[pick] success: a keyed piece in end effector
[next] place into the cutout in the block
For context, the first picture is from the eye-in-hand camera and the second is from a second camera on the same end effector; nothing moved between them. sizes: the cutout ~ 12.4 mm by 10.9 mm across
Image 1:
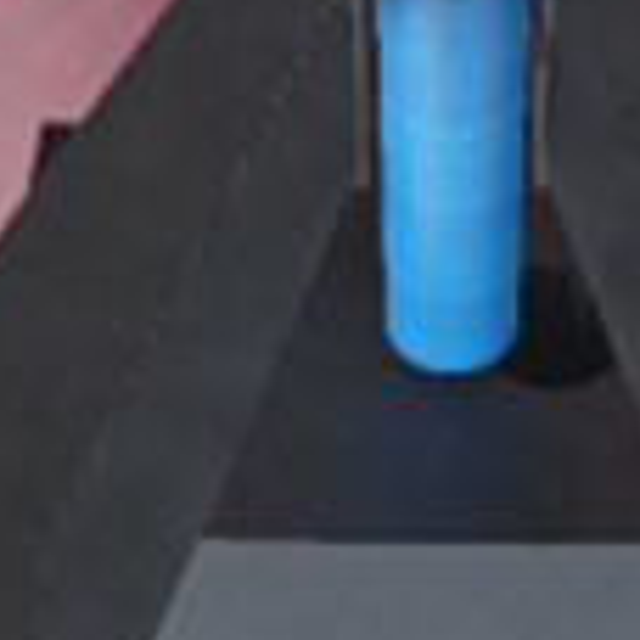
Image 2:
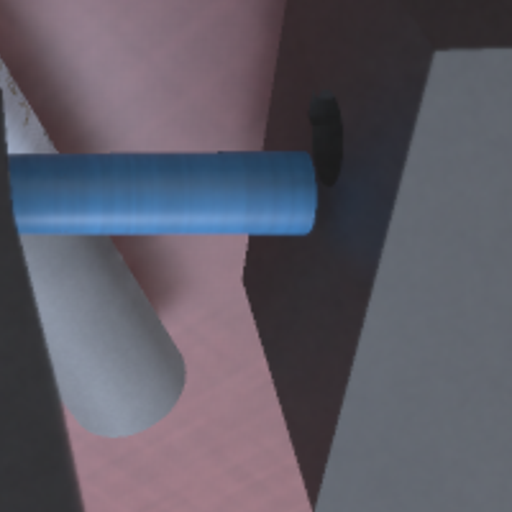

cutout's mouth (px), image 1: [553, 333]
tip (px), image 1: [451, 322]
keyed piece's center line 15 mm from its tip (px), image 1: [452, 180]
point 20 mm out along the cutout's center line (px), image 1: [565, 150]
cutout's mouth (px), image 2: [326, 138]
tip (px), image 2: [304, 192]
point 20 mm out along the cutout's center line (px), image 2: [143, 144]
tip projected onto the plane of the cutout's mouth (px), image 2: [316, 191]
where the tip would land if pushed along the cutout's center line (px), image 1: [451, 332]
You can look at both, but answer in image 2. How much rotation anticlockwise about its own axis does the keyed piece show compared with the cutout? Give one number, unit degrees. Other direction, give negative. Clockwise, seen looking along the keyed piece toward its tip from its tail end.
0
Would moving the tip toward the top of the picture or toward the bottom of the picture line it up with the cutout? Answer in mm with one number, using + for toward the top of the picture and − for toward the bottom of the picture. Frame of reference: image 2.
6.0
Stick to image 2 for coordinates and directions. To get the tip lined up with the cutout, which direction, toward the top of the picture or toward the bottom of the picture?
up
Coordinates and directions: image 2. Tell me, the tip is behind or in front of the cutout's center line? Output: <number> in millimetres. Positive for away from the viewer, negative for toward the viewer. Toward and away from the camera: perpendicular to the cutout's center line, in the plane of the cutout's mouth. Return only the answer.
4.7
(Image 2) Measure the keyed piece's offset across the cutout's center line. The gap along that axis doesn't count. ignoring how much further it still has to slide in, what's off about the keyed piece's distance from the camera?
it's too far
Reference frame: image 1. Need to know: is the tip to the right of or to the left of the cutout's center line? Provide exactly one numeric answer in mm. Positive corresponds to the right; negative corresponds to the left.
-7.6
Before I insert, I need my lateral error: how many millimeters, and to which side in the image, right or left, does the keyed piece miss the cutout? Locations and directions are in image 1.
7.6 mm, left
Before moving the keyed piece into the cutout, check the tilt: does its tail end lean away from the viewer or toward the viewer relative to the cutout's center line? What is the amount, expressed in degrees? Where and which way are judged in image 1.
2 deg away
